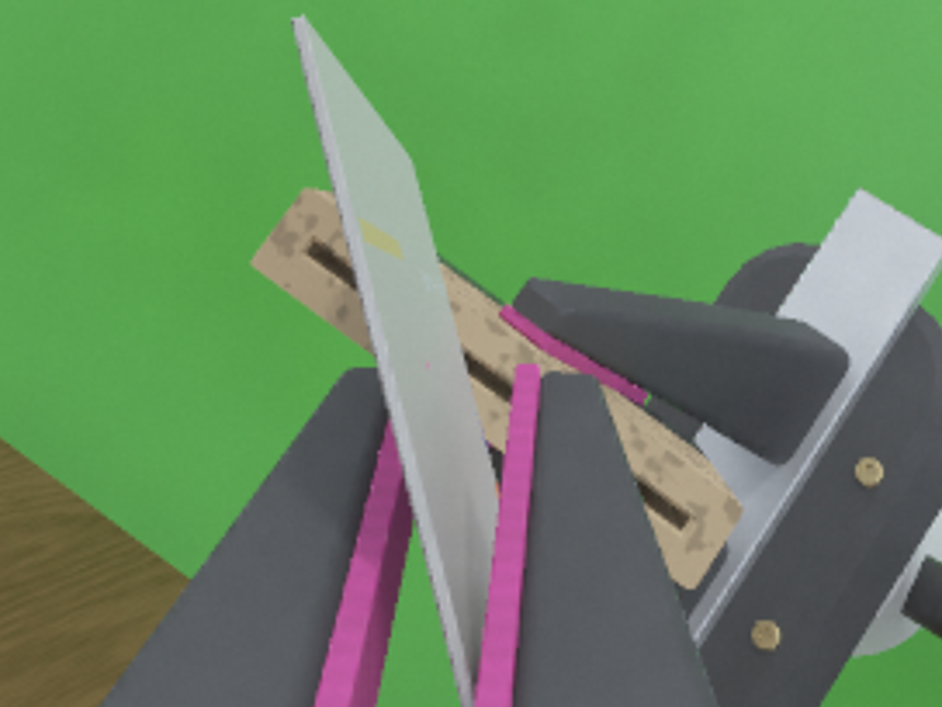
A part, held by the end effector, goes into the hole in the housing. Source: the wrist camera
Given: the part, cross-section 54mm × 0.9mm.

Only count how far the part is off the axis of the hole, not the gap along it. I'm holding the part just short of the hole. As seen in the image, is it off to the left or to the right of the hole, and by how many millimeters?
To the left, 3 mm
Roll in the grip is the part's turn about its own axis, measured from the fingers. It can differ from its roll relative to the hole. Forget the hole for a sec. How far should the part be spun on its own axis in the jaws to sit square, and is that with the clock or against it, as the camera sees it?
18 degrees with the clock
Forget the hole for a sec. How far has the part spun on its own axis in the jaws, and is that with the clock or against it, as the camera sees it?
18 degrees against the clock
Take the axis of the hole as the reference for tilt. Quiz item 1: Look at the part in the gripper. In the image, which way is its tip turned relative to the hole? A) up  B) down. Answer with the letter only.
B
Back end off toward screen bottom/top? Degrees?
Toward screen top, 4°
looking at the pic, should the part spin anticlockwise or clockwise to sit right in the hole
anticlockwise
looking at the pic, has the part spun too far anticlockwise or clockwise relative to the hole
clockwise
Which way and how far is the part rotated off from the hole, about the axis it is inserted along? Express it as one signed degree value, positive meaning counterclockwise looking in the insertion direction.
-38°
